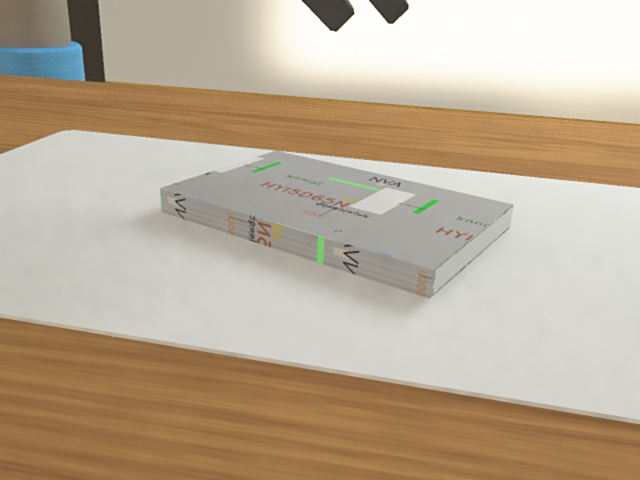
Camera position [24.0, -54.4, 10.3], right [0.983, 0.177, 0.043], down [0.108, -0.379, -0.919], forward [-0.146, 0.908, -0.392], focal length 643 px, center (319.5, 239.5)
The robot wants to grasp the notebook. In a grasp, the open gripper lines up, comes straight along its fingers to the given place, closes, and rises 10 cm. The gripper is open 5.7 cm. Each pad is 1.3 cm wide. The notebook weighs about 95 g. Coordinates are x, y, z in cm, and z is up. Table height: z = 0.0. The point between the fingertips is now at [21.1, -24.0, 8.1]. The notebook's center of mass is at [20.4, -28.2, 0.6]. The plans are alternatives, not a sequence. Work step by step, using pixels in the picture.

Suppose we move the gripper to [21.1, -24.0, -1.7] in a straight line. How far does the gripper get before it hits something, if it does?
Path of the gripper's tip: [374, 19] to [360, 223]
Height above the table: 8.1 cm to -1.7 cm
After 6.7 cm, a finger hits the notebook at [329, 184].
Answer: About 6.7 cm

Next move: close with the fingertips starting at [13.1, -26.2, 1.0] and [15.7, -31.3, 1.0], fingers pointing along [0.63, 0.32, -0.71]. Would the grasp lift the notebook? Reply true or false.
Open fingertips: [192, 170] and [208, 211]
Their height above the table: 1.0 cm
Way in: clear.
The fingers overlap it by 0.8 cm from their tips.
They meet a corner or a slope.
That's too steep for friction to hold.
Answer: false

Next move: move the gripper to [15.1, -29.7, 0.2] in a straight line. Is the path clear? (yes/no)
Path of the gripper's tip: [374, 19] to [208, 215]
Height above the table: 8.1 cm to 0.2 cm
After 9.7 cm, a finger hits the notebook at [264, 174].
Answer: no
